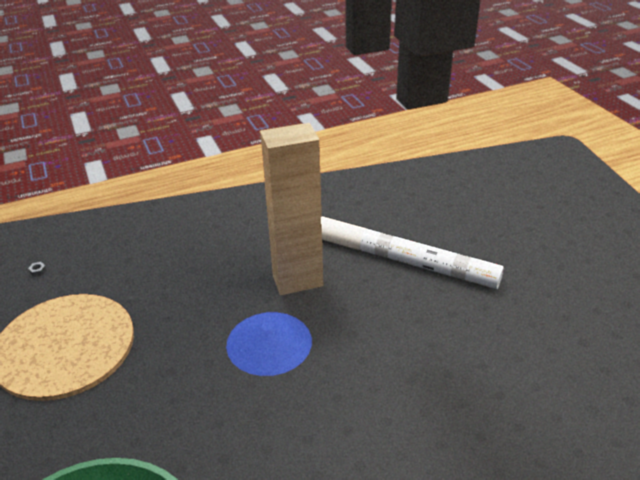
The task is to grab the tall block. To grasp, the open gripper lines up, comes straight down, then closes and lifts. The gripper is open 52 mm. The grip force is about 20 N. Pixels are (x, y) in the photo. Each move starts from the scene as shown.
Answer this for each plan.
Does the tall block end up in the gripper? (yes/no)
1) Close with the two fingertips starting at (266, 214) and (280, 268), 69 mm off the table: no
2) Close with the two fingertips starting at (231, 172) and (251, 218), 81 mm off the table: no
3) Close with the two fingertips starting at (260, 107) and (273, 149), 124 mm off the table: no
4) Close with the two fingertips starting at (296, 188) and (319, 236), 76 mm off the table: no
